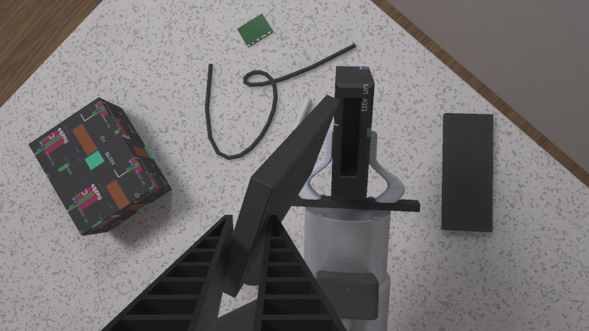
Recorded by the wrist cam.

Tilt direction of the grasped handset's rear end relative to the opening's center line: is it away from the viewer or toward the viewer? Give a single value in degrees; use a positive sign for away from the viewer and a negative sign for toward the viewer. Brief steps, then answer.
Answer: Leading end at (319, 135)
50 mm back along its center line: (296, 167)
If it were straight, that would be at (314, 169)
The difference has a component of 1.1 px toward the viewer
At about 1.98 px/mm, that's 1.1 / 1.98 = 0.6 mm
Its rear end leans asin(0.6 / 50) = 1° that way, so its leading end points away from the viewer
=> -1
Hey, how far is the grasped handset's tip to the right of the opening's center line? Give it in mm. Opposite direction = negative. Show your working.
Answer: Leading end at (319, 135), opening at (350, 139)
Gap along the axis ≈ 14.0 mm
Pushed straight in, it lands at (320, 127)
Its miss has a component of 30.4 px to the left
Scale that way ≈ 1.68 px/mm
Offset = 30.4 / 1.68 = 18.1 mm
=> -18.1
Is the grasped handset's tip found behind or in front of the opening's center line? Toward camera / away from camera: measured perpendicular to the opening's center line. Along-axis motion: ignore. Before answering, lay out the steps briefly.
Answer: Leading end at (319, 135), opening at (350, 139)
Gap along the axis ≈ 14.0 mm
Pushed straight in, it lands at (320, 127)
Its miss has a component of 10.6 px toward the viewer
Scale that way ≈ 1.59 px/mm
Offset = 10.6 / 1.59 = 6.7 mm
=> in front
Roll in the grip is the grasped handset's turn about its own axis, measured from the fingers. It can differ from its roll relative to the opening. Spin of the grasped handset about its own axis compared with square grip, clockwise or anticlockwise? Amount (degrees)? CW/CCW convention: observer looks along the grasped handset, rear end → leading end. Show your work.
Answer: Across its leading end, its midline runs from (312, 132) to (325, 137)
Square in the fingers, that would run from (312, 134) to (325, 135)
So it's rolled about 19° clockwise
=> 19° clockwise
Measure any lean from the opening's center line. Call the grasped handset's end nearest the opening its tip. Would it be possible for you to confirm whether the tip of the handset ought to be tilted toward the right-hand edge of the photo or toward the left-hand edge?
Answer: It ought to be tilted toward the left-hand edge.
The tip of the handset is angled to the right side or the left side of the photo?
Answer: It is angled to the right side.
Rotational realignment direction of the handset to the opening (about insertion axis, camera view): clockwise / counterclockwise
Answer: counterclockwise
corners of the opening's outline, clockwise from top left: (343, 98), (360, 99), (356, 176), (340, 176)
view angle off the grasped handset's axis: 21°
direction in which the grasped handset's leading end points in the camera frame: [0.27, -0.36, 0.89]
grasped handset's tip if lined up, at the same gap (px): (350, 147)
